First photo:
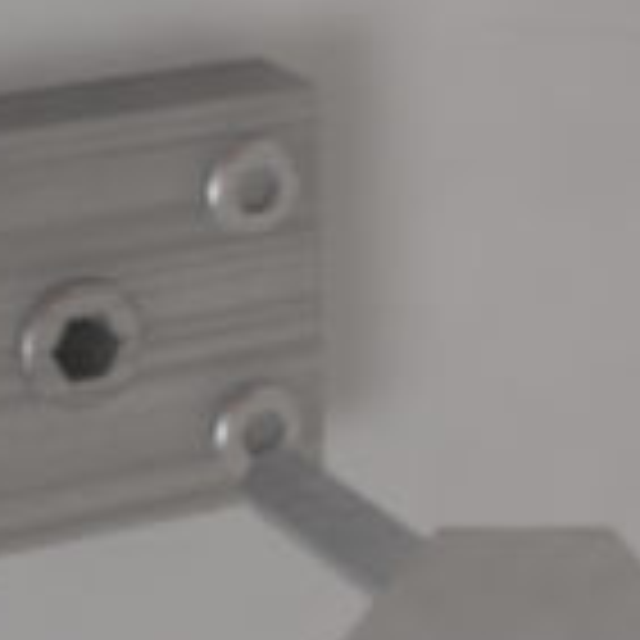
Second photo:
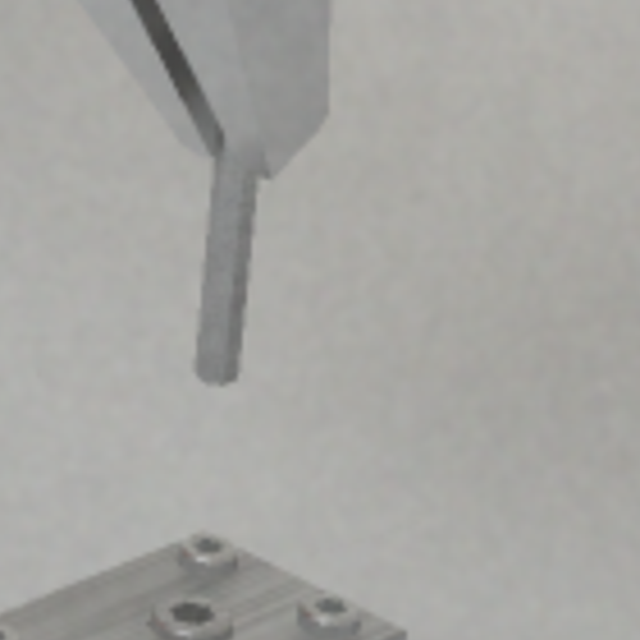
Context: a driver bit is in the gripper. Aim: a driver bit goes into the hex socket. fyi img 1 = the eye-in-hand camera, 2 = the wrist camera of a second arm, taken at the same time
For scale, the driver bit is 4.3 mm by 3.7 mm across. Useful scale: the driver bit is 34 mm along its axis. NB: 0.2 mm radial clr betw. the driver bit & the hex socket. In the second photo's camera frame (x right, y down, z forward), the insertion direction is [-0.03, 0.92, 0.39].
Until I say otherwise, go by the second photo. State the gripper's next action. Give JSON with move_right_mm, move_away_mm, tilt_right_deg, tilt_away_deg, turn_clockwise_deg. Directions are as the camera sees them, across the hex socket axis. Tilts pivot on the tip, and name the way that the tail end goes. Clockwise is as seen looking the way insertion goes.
{"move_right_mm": 0.0, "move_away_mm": 0.0, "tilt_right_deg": 0, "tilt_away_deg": 0, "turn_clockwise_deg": 0}
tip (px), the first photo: (271, 479)
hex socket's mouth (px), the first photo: (87, 348)
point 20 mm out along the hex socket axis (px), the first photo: (230, 449)
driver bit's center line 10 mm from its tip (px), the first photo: (355, 539)
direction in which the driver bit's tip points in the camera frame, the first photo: [-0.51, -0.25, 0.82]
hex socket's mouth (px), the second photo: (192, 613)
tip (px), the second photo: (215, 378)
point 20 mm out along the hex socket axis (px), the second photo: (210, 428)
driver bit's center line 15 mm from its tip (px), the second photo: (230, 228)
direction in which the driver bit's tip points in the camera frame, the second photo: [-0.03, 0.92, 0.39]
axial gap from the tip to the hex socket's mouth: 25.2 mm
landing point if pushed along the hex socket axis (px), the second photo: (192, 613)
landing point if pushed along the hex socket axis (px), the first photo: (87, 348)

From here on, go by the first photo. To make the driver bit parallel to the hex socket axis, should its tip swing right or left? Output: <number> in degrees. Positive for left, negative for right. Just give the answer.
0
